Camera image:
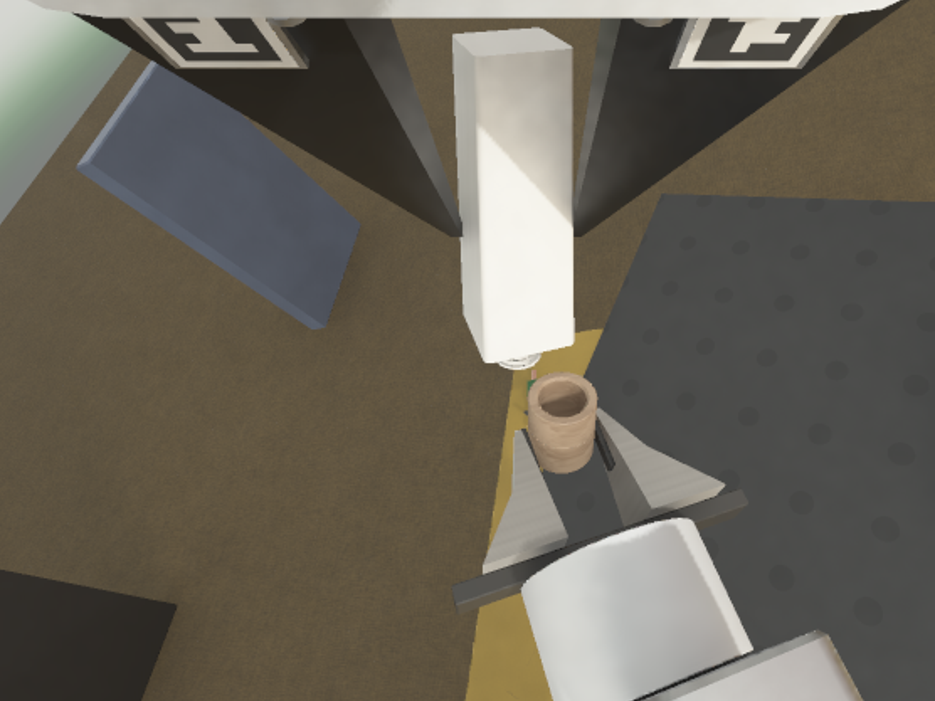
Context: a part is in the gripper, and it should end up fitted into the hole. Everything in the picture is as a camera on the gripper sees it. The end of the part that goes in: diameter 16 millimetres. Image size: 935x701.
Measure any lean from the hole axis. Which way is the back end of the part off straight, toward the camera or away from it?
Away from the camera, by 5°.
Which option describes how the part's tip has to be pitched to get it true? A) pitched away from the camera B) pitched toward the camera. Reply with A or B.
A
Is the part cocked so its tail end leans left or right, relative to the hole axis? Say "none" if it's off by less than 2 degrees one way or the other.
none
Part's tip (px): (517, 355)
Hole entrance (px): (562, 396)
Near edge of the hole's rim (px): (563, 415)
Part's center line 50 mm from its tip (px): (514, 220)
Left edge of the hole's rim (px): (538, 396)
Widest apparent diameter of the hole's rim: 48 px
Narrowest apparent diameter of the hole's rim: 37 px
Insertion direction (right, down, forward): [0.00, 0.77, 0.63]
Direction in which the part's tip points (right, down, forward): [0.00, 0.82, 0.57]
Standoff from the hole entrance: 17.3 mm
